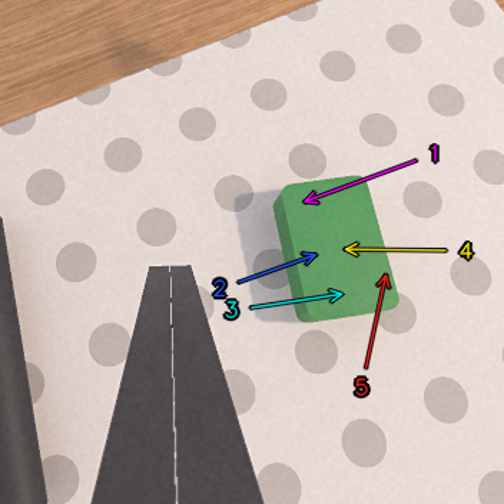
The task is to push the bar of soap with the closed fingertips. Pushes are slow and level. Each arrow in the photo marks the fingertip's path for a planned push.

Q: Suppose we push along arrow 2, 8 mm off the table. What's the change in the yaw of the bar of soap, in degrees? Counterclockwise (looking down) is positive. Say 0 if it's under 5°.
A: 0
